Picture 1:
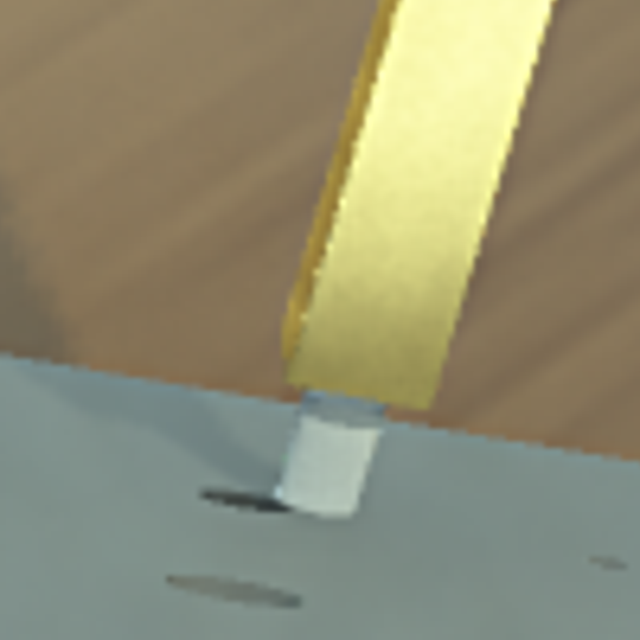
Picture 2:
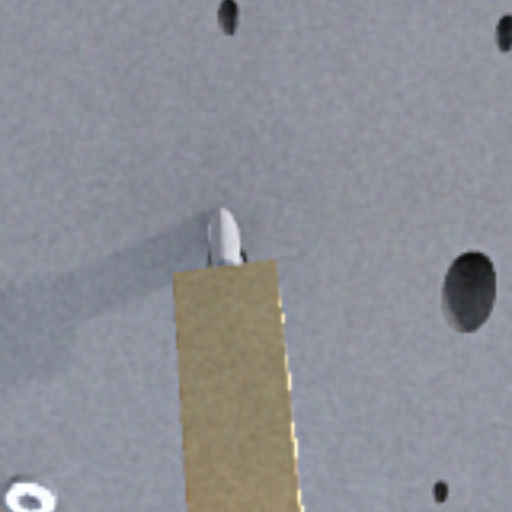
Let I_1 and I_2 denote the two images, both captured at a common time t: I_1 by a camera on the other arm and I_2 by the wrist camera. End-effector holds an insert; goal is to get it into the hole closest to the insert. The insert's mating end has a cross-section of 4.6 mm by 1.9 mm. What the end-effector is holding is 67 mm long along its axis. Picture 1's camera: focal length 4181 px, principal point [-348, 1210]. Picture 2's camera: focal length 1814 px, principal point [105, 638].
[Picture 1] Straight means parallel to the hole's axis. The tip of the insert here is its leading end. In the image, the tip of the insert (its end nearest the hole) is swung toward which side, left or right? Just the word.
left
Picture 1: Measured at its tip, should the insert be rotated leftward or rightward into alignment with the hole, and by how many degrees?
Rightward, 5°
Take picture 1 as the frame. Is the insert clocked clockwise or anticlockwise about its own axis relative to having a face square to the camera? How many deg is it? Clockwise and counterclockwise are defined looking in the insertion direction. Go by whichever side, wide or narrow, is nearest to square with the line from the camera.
Hard to tell from this view: probably between 3 degrees anticlockwise and 39 degrees anticlockwise. A closer look or another angle would help.
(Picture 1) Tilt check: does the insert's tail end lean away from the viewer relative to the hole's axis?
no
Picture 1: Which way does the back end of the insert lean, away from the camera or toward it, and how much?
Toward the camera, 11 degrees.
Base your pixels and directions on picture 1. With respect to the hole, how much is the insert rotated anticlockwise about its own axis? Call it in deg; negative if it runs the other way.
7
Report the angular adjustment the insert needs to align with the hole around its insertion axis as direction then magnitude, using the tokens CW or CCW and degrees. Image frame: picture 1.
CW 7
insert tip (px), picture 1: [313, 505]
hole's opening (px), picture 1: [248, 501]
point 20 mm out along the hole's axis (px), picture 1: [318, 144]
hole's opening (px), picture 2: [227, 273]
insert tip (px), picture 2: [224, 235]
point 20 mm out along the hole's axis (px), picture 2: [182, 493]
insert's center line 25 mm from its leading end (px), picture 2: [245, 500]
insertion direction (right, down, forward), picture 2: [0.18, -0.79, 0.58]
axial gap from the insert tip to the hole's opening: 0 mm
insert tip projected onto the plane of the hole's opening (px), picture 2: [225, 231]
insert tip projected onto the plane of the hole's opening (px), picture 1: [312, 511]
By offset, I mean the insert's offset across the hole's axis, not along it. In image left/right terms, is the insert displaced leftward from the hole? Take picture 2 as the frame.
Yes
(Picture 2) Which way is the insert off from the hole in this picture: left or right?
left
